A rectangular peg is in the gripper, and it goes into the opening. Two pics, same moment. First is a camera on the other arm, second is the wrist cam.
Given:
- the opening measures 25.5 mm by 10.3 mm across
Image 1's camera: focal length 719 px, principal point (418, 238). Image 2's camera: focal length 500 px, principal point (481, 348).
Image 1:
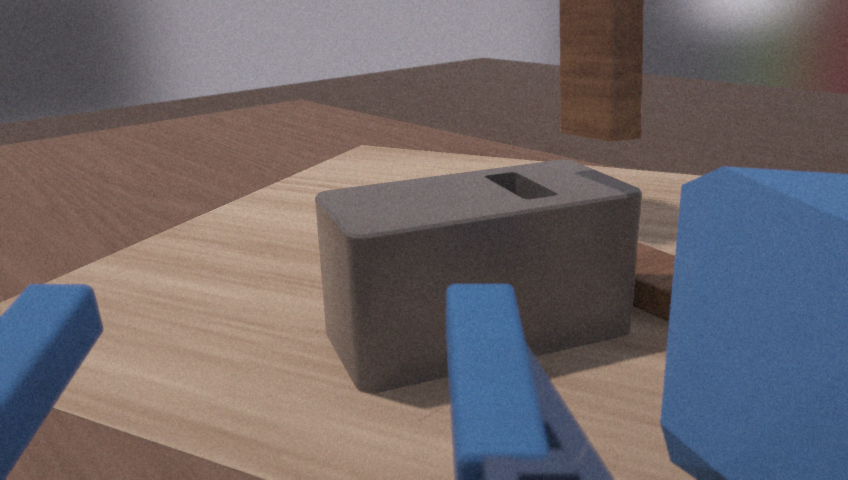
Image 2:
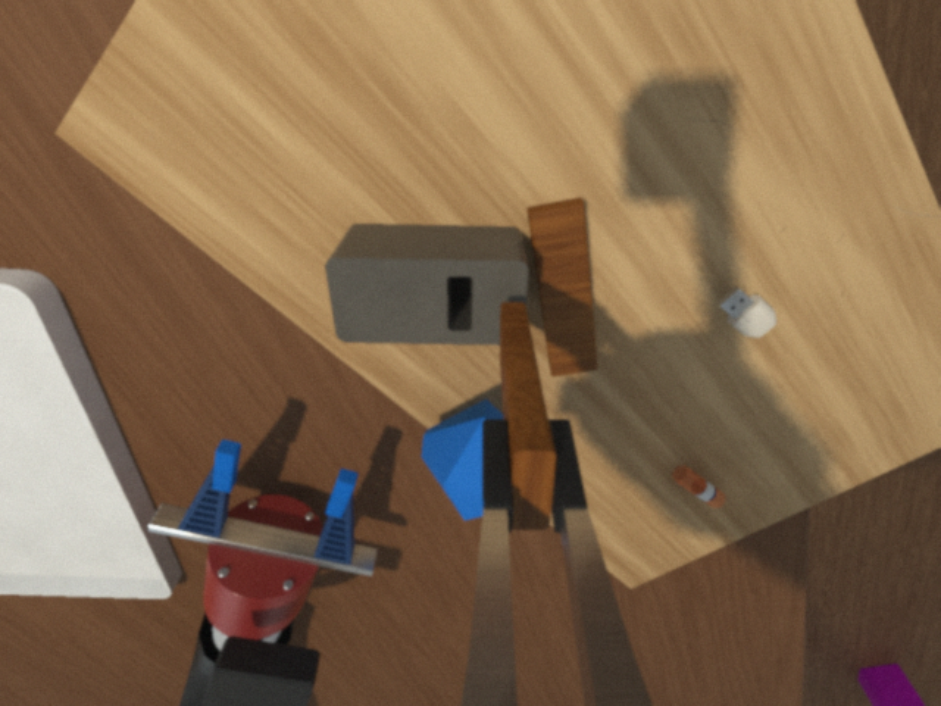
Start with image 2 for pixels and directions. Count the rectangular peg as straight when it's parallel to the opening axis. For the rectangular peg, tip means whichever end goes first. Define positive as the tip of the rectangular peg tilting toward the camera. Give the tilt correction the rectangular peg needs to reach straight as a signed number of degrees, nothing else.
5
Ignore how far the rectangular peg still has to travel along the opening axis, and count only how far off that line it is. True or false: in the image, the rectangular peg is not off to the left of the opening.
True
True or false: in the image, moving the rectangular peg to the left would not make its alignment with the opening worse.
True
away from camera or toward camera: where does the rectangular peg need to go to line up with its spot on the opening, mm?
toward camera, 5.8 mm
